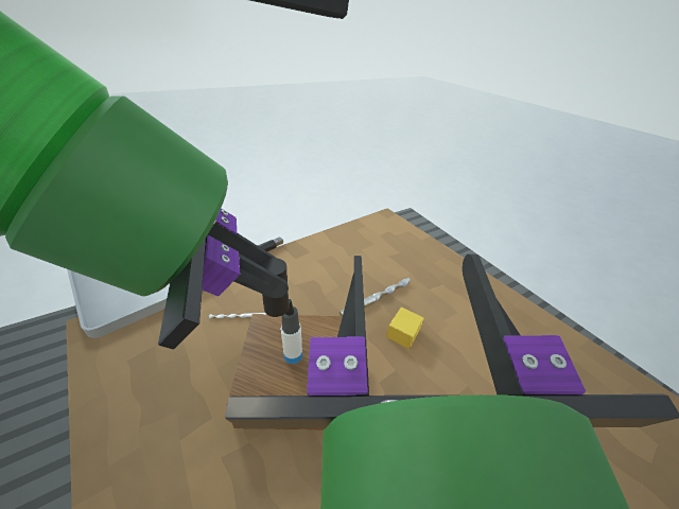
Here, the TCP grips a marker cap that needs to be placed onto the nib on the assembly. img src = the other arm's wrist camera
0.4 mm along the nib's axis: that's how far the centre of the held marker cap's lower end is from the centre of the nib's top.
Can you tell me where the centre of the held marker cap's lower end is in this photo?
[276, 307]
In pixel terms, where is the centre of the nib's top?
[288, 300]
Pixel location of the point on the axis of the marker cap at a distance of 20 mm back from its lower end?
[274, 284]
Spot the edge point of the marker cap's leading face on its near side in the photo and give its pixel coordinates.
[277, 317]
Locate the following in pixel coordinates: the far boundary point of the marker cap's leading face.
[275, 299]
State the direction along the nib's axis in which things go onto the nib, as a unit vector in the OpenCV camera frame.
[-0.05, 0.78, 0.63]
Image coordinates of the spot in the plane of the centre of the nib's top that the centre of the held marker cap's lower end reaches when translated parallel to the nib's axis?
[276, 308]
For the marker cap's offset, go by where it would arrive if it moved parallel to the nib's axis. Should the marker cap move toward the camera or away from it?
away
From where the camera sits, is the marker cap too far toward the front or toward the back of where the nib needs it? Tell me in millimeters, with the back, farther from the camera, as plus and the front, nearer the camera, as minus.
-5.0 mm
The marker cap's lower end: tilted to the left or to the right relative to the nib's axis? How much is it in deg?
1° left
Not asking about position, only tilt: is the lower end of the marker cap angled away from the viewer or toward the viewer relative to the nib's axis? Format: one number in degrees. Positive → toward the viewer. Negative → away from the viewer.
1
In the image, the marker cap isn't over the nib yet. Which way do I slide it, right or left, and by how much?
Right, 7.9 mm
